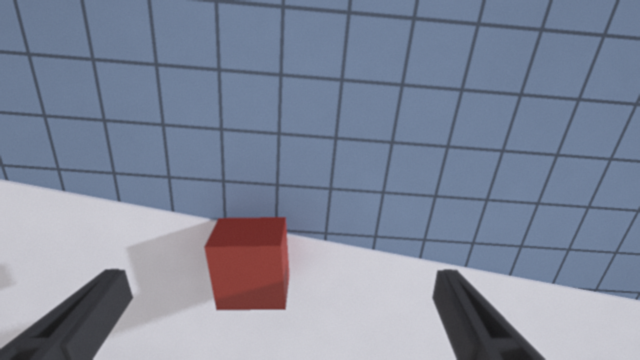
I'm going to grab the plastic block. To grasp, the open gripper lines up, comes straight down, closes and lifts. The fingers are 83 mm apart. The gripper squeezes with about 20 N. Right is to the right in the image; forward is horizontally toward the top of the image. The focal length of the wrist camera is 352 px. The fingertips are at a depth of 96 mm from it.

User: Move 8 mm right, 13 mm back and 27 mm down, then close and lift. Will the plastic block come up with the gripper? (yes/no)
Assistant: yes
